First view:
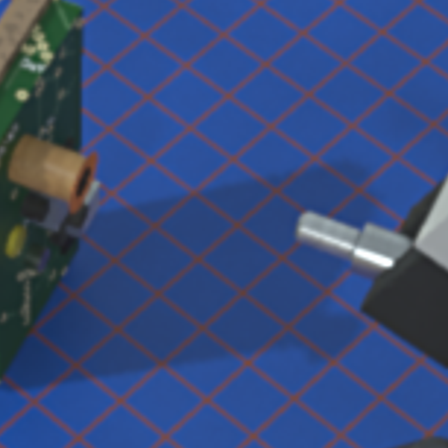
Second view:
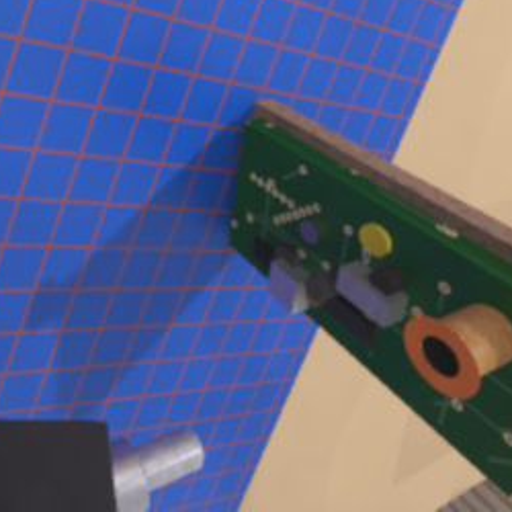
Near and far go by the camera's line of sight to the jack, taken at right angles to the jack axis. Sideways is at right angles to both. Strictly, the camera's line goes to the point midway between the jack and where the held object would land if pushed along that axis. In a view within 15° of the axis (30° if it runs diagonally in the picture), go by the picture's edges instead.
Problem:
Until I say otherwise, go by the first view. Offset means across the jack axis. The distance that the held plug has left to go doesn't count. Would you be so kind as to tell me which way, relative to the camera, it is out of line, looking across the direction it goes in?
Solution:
Away from the camera
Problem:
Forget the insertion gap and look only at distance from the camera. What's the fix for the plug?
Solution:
Move it toward the camera.
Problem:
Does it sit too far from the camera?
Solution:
Yes.
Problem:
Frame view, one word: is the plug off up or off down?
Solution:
up
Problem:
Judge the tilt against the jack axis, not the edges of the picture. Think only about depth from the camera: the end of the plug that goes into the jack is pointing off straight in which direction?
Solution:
Toward the camera
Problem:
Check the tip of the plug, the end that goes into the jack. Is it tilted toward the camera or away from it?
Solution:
Toward the camera
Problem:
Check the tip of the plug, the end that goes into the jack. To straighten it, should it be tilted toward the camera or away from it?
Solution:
Away from it
